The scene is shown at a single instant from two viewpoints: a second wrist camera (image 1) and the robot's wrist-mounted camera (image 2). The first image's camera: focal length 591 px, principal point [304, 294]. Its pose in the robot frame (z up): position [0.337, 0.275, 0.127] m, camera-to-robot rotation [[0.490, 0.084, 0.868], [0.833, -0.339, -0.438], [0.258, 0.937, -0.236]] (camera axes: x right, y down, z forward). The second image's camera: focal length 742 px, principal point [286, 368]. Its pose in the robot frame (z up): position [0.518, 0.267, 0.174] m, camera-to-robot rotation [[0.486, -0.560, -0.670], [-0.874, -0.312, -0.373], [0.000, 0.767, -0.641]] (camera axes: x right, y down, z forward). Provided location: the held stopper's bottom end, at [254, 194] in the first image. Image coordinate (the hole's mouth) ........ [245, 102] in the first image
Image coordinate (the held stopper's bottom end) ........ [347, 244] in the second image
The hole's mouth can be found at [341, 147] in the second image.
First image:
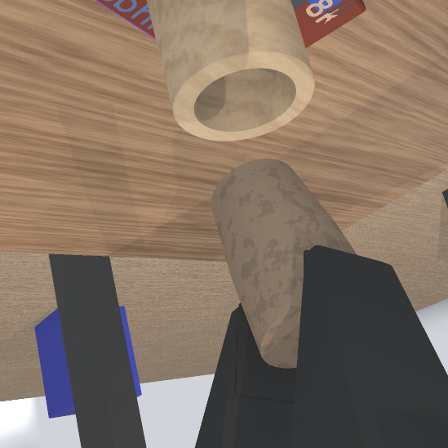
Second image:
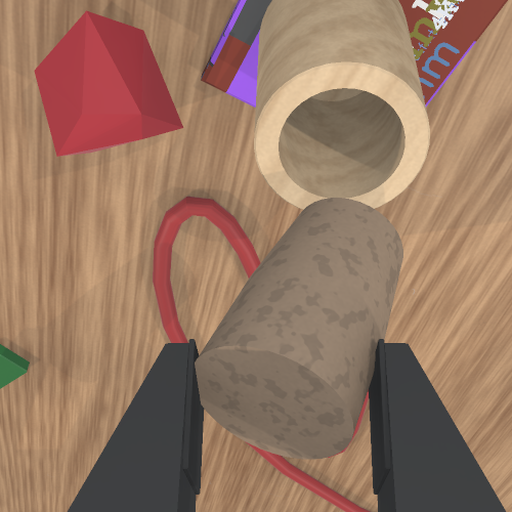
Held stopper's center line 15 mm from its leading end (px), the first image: [279, 242]
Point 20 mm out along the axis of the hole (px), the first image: [266, 176]
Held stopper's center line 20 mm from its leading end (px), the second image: [310, 322]
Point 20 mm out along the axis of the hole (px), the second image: [346, 210]
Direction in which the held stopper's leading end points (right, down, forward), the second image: [0.35, -0.73, 0.58]
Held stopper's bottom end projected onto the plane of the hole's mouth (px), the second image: [341, 164]
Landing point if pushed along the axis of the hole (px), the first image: [230, 101]
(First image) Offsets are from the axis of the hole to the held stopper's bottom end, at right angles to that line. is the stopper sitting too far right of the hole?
no
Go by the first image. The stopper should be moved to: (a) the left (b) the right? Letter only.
b
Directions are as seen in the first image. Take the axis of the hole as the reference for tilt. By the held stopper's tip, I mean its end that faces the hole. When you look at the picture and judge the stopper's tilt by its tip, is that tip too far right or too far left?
The tip is too far left.
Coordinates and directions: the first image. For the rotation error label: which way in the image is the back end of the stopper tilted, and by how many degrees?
Right, 10°
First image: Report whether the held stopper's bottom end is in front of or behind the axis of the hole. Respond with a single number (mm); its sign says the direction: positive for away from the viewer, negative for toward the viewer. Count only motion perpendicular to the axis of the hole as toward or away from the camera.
-2
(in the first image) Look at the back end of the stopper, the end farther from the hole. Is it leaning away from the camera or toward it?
Toward it
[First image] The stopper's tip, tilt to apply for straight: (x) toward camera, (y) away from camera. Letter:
x
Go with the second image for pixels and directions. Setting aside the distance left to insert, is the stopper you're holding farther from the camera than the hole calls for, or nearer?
Farther
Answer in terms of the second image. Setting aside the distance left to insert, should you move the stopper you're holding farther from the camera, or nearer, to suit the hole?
Nearer
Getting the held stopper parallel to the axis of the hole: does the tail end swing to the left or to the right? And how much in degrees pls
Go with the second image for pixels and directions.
21 deg right
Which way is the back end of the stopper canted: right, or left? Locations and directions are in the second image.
It's canted left.
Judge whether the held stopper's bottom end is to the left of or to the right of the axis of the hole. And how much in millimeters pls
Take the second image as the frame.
0 mm
